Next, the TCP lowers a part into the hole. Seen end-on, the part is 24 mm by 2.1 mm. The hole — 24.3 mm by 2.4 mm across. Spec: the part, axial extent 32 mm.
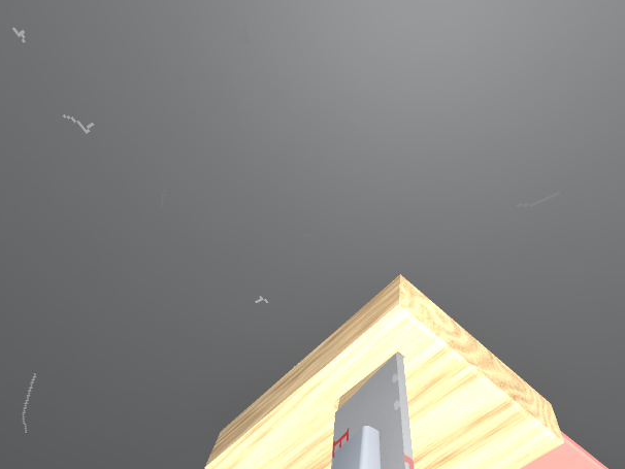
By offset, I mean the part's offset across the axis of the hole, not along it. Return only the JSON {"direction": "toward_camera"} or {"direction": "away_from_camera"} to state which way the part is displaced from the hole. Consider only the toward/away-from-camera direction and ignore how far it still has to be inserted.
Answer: {"direction": "toward_camera"}
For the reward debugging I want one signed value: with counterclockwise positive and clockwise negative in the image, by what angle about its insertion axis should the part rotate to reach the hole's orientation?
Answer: -5°
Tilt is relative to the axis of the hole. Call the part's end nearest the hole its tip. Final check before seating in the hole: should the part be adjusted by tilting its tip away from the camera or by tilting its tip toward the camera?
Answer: It should be adjusted by tilting its tip 2° away from the camera.
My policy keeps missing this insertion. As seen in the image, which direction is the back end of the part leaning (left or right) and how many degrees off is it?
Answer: Right, 5 degrees
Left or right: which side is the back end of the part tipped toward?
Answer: Right
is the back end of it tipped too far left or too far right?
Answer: right
